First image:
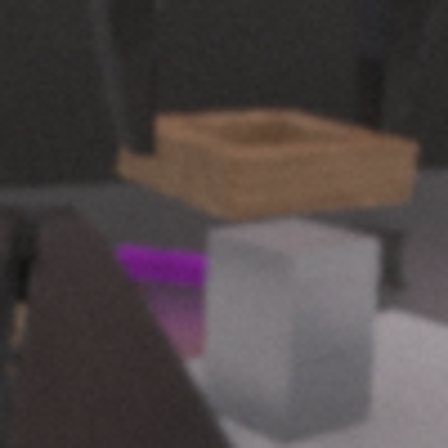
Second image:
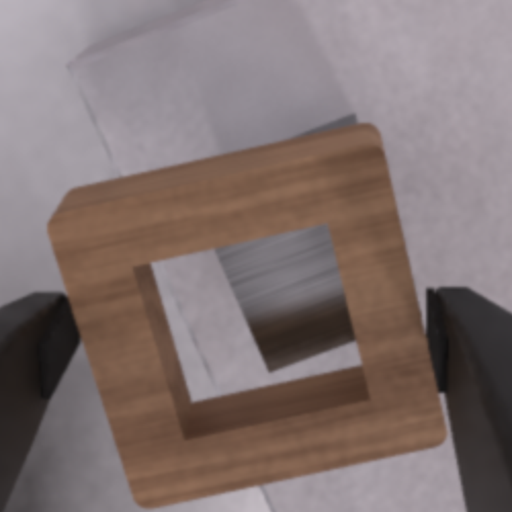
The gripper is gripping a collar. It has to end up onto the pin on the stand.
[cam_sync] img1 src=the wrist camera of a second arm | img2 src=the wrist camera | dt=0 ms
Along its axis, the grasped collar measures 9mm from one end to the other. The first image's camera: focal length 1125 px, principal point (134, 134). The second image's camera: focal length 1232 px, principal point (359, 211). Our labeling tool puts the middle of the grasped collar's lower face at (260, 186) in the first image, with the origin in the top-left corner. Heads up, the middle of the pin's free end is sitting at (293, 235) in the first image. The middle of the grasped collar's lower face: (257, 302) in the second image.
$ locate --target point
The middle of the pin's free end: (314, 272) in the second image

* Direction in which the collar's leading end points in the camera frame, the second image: [-0.04, -0.31, 0.95]
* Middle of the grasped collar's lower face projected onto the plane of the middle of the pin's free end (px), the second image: (260, 276)
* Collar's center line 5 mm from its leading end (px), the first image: (262, 156)
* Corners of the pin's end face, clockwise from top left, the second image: (204, 226), (363, 166), (422, 315), (268, 373)
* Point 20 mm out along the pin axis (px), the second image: (314, 334)
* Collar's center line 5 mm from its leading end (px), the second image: (255, 319)
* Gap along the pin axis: 8.7 mm
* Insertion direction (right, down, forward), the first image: [-0.02, 0.99, 0.14]
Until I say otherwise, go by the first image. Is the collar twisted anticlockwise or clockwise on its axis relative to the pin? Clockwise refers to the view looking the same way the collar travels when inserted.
Clockwise
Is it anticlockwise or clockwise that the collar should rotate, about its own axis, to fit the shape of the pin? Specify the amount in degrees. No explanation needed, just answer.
Anticlockwise, 8°
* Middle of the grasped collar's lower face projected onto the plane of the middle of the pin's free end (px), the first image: (258, 238)
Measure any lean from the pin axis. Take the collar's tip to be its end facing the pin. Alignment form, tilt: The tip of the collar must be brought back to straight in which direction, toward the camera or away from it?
The tip must be brought back 2° toward the camera.
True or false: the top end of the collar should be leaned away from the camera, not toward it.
True
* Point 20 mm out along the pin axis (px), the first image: (298, 117)
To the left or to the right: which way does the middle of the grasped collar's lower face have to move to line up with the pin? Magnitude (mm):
Right, 5.7 mm
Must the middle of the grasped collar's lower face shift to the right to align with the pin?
Yes
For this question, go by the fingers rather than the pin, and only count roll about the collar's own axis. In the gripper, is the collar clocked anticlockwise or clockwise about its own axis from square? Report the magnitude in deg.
Anticlockwise, 12°
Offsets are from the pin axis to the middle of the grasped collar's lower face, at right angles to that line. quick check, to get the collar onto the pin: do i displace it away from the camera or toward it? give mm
away from the camera, 3.1 mm
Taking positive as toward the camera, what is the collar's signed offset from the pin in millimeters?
+3.1 mm
